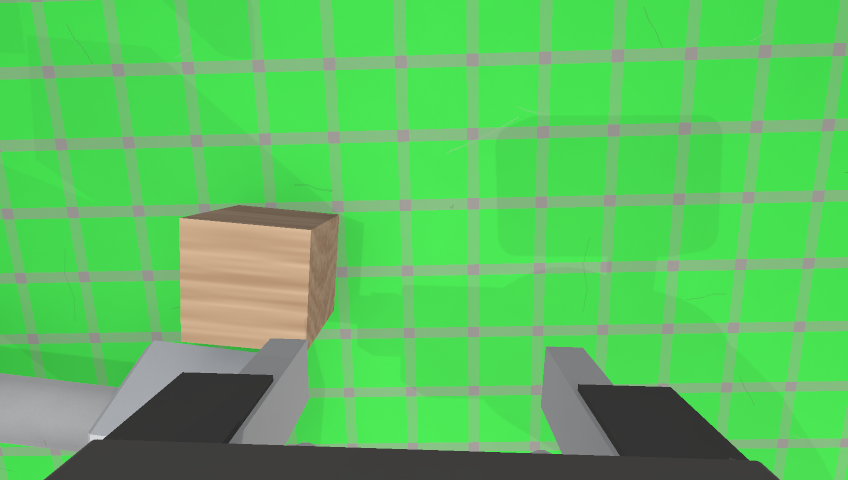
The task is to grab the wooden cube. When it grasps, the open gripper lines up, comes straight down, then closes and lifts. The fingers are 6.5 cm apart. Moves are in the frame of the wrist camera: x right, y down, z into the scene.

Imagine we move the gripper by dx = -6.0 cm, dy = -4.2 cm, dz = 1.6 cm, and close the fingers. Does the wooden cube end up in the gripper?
No.

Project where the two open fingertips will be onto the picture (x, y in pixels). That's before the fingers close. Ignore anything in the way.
(138, 219) and (340, 224)

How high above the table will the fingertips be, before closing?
4.6 cm
